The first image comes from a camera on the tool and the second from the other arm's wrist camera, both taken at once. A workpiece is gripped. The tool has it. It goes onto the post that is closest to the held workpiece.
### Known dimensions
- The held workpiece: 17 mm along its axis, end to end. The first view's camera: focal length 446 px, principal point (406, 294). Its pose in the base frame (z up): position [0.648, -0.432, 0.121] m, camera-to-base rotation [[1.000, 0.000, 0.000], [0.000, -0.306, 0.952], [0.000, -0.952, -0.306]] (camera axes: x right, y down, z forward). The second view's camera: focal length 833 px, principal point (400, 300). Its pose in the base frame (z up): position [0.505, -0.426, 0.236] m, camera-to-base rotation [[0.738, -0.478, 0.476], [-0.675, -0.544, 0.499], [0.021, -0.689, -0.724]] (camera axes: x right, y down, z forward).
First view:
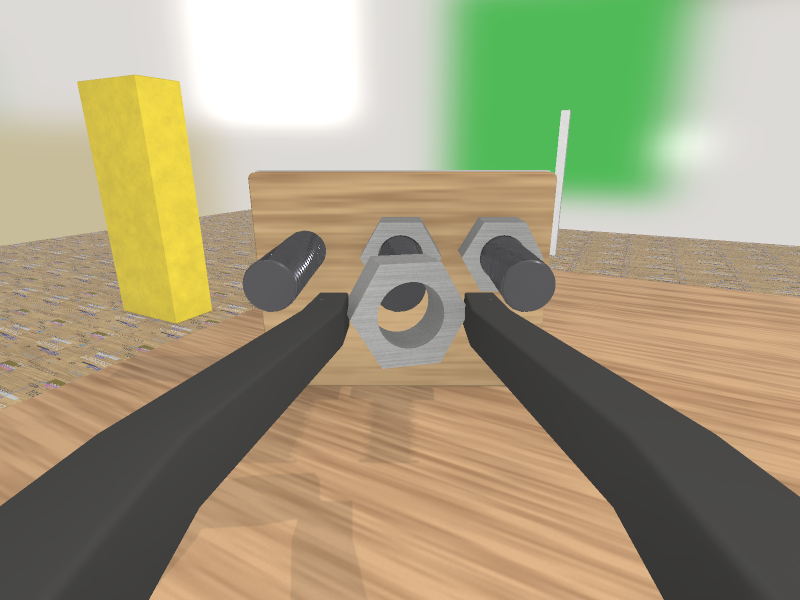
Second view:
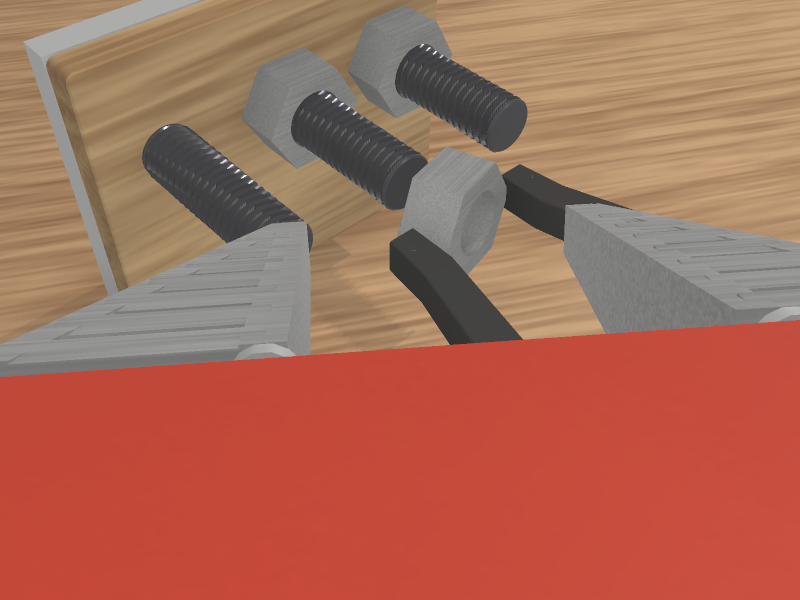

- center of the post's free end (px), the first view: (399, 286)
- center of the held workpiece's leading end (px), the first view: (398, 302)
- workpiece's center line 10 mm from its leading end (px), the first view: (405, 309)
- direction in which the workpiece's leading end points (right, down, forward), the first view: [-0.24, -0.23, 0.94]
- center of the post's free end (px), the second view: (407, 183)
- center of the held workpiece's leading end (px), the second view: (429, 205)
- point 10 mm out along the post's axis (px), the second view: (430, 199)
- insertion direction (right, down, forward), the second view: [-0.67, -0.54, 0.50]
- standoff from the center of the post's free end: 10 mm
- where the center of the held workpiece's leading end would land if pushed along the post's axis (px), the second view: (407, 189)
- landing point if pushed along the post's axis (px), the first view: (399, 293)

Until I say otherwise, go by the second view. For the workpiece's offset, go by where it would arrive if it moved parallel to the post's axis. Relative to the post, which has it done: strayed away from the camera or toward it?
away

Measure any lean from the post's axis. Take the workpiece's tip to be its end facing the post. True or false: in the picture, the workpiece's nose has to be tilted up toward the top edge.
True

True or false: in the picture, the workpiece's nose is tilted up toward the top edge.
False

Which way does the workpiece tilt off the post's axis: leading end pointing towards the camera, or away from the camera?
towards
